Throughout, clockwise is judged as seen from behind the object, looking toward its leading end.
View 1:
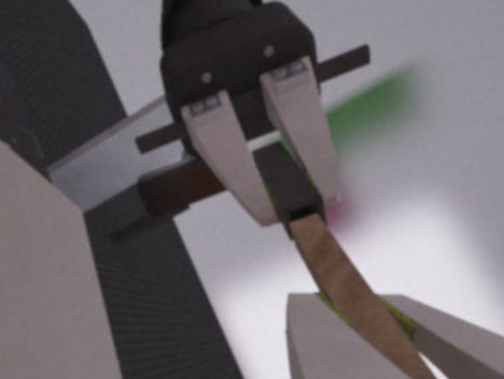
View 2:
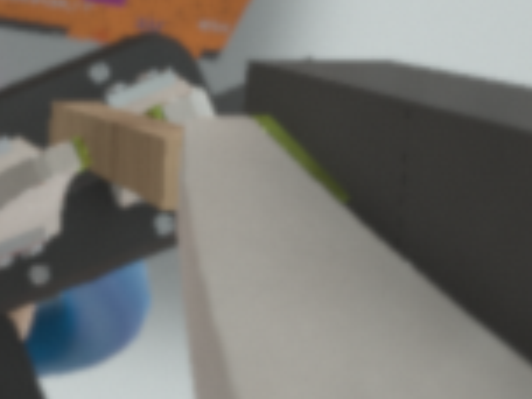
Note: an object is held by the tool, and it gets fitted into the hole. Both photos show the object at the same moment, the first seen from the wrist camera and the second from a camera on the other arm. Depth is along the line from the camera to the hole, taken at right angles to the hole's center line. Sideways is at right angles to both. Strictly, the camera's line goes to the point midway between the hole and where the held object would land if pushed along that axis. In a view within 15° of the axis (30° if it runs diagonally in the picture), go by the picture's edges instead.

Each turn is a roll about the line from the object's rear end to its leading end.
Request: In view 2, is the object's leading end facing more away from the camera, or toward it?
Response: toward
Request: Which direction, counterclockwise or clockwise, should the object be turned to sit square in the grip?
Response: clockwise
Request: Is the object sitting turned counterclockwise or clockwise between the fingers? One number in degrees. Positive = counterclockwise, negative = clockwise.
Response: 23.3
